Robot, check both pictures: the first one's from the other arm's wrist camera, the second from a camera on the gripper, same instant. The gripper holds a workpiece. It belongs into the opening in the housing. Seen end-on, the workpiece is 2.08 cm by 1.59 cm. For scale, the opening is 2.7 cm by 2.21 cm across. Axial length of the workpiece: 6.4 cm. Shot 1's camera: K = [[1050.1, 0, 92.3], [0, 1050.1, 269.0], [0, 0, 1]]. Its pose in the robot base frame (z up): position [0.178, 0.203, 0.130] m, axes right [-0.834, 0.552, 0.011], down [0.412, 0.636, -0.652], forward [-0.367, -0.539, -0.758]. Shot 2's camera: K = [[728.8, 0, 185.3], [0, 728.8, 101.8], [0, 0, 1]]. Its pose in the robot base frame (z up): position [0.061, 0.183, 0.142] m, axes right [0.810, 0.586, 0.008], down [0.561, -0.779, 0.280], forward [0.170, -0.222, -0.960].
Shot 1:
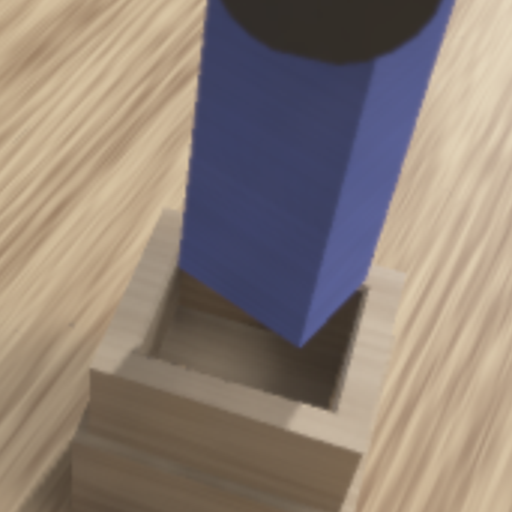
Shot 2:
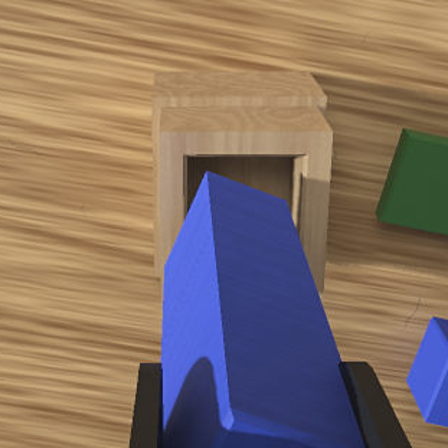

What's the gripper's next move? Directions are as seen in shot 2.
Twist the workpiece 22.1° counterclockwise, as seen from its back end. Shift the workpiece 0.0039 m right. Then guide it straight in.
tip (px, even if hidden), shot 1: (270, 276)
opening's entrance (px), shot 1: (254, 318)
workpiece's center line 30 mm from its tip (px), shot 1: (305, 112)
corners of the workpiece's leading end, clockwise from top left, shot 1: (184, 269), (246, 214), (357, 283), (297, 344)
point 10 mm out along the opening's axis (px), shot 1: (263, 272)
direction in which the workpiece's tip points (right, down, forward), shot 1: [-0.01, 0.65, 0.76]
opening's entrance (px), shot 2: (244, 223)
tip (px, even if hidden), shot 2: (224, 232)
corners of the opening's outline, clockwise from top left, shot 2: (187, 158), (304, 157), (298, 285), (187, 285)
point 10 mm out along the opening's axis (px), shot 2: (248, 247)
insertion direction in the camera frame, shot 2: [-0.01, -0.28, 0.96]
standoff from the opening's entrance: 0.0050 m
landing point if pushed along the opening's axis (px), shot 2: (222, 220)
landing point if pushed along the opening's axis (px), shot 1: (265, 298)
